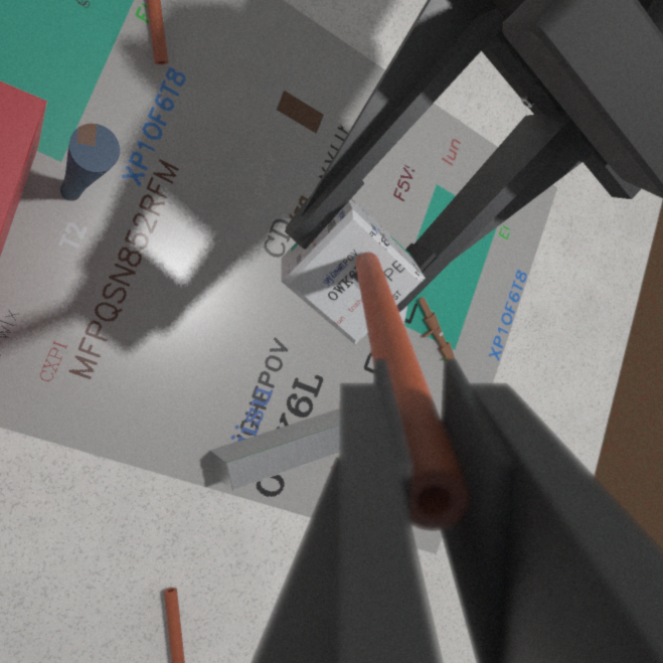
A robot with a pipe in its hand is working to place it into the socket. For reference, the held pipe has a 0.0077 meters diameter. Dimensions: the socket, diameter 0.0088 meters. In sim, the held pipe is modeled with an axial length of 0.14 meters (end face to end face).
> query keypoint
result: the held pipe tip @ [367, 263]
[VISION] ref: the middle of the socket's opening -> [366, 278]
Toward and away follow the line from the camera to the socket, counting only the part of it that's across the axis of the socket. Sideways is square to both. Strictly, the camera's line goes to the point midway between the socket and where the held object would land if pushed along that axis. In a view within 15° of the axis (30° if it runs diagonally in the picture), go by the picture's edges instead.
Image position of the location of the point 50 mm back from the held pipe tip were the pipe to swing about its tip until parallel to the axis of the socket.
[393, 328]
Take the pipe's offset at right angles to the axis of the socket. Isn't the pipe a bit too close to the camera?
Yes
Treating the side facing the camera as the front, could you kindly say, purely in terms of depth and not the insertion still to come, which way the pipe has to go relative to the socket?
Toward the back
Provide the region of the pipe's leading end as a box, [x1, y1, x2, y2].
[355, 252, 379, 275]
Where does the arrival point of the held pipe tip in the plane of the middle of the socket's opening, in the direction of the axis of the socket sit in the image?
[366, 262]
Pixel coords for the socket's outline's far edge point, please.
[371, 290]
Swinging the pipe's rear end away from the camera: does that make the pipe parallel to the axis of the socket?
Yes
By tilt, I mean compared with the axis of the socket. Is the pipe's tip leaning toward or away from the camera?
It's leaning away from the camera.
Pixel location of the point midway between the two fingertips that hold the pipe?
[412, 439]
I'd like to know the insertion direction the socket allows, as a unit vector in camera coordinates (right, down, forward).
[-0.06, -0.41, 0.91]
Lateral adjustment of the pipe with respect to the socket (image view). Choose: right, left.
Left
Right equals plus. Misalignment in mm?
2 mm
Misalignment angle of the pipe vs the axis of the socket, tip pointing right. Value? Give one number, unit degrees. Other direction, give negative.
1.3
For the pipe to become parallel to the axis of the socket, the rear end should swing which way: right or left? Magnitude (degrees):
Right, 1.3 degrees
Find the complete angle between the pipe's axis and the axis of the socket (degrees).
9.3 degrees
